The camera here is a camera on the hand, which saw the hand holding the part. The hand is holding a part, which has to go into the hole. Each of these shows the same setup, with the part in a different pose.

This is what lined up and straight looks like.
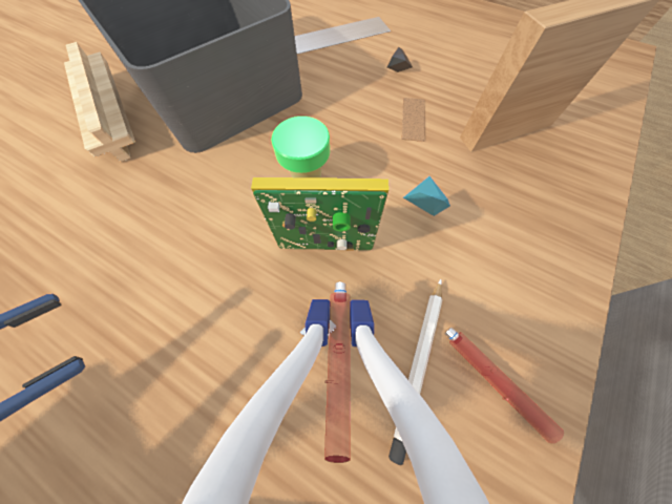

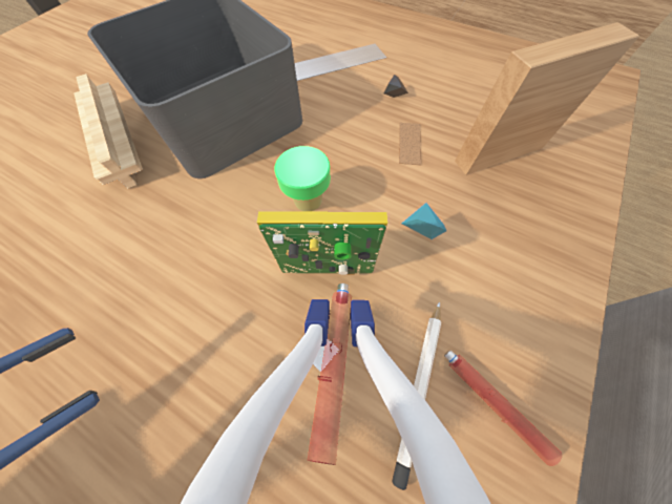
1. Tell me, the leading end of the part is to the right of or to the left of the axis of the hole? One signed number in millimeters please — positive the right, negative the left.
+0.5
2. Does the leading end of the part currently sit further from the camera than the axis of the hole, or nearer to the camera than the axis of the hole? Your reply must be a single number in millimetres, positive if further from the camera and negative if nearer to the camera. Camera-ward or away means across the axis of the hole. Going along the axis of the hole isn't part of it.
-9.6
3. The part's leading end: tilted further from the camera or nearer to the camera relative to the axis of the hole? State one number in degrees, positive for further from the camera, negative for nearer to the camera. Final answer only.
+10.7
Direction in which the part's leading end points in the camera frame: [0.13, -0.80, 0.59]

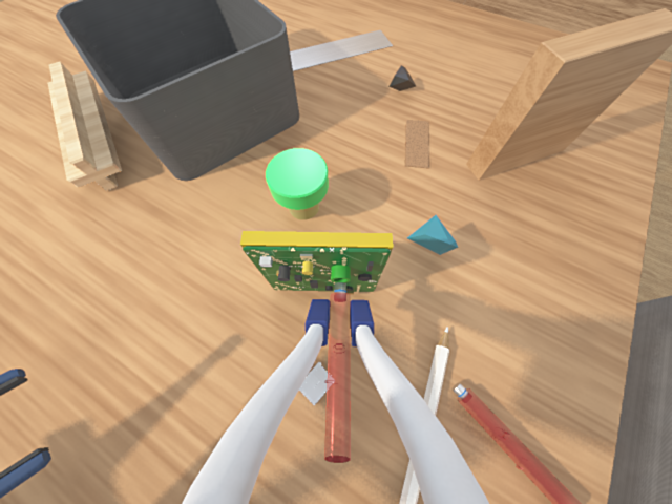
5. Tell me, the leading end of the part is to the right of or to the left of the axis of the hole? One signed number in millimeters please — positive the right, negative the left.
0.0
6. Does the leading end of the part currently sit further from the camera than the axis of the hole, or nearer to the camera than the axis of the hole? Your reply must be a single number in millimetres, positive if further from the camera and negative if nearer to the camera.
+0.3
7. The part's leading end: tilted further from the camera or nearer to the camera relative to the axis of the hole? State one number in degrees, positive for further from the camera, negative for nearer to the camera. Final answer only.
+0.3
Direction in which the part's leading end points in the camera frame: [0.02, -0.91, 0.41]

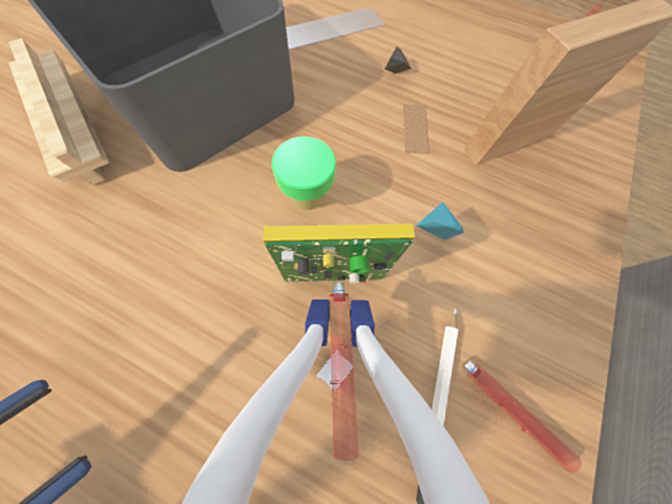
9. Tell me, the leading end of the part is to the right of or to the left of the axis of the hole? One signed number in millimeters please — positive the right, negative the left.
-11.4
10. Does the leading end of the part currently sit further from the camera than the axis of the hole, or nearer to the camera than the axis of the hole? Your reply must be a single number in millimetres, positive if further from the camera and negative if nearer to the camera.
-2.4
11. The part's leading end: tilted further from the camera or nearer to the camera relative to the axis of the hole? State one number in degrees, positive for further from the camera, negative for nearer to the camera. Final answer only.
0.0
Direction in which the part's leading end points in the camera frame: [-0.04, -0.94, 0.35]

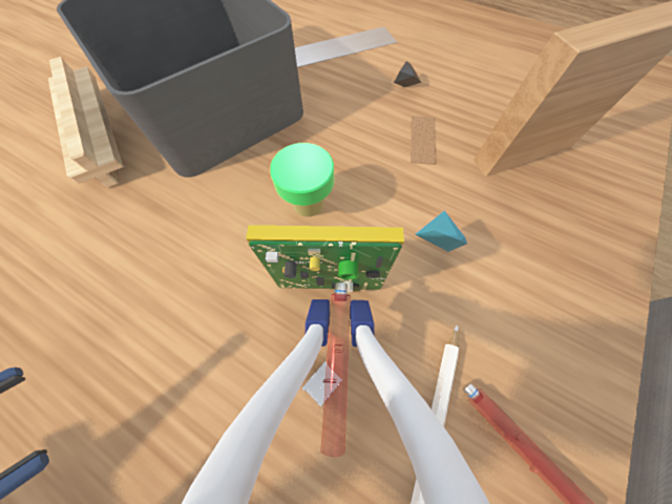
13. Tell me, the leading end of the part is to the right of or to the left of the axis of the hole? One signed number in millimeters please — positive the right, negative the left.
-3.5
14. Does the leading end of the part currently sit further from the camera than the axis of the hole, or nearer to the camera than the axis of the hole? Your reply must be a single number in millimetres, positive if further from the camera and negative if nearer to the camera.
+3.0
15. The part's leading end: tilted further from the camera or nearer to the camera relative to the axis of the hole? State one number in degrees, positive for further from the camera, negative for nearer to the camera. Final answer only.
-8.2
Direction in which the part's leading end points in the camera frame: [0.06, -0.96, 0.27]
